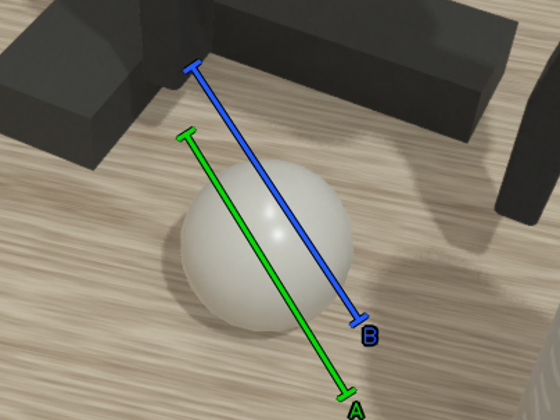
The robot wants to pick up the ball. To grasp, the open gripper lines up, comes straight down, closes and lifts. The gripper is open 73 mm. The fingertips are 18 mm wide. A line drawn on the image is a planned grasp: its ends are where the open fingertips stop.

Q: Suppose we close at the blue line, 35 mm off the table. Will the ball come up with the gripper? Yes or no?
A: No
